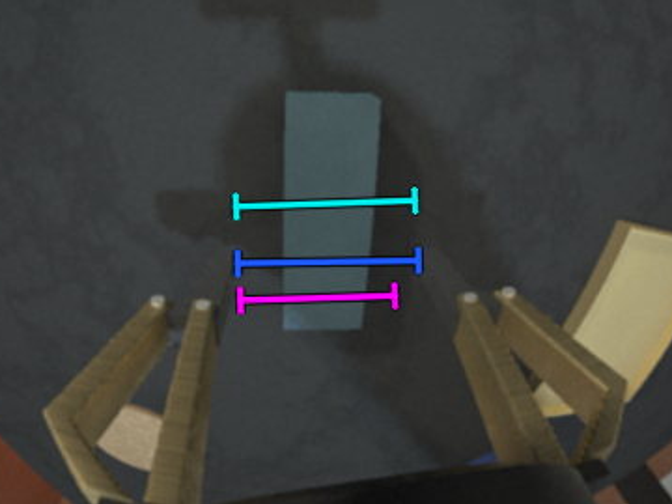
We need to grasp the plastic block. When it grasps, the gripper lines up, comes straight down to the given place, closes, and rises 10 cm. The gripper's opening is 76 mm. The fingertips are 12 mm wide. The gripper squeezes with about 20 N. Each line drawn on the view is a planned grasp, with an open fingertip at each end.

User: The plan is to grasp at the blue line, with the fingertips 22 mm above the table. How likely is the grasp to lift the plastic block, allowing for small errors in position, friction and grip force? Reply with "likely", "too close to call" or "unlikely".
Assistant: unlikely
